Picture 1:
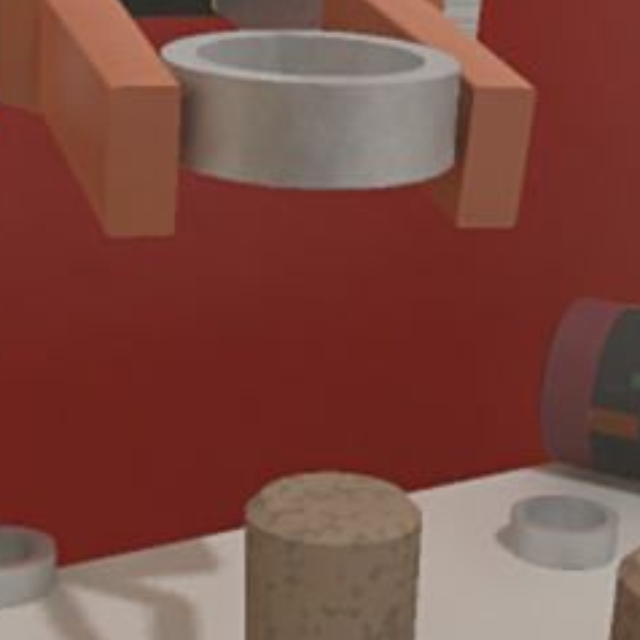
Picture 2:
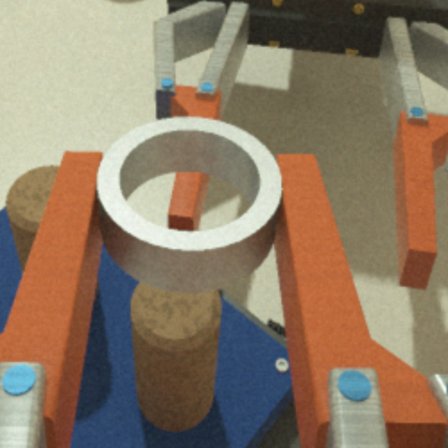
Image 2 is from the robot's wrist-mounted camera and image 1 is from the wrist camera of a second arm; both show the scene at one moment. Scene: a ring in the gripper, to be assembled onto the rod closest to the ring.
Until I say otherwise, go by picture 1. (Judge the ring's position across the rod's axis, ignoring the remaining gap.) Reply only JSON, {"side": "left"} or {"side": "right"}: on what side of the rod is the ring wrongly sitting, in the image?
{"side": "left"}

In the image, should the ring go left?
No

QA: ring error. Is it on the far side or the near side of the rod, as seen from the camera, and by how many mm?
Far side, 4.4 mm

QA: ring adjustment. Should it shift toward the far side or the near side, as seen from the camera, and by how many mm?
Near side, 4.4 mm

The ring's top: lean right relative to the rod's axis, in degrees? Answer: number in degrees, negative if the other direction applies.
2.1

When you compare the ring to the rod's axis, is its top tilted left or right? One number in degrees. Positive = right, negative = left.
2.1

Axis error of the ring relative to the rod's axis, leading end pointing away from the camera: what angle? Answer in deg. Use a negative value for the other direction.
8.0
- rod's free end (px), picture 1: [334, 496]
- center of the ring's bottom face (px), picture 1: [307, 150]
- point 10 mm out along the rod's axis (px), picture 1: [336, 422]
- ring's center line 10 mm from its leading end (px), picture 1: [310, 71]
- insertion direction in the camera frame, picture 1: [0.03, 0.92, 0.39]
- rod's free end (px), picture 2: [176, 302]
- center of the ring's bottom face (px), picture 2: [188, 219]
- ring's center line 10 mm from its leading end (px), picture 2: [189, 184]
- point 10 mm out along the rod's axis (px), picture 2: [176, 281]
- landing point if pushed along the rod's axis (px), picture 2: [185, 323]
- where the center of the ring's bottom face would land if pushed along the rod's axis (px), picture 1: [304, 484]
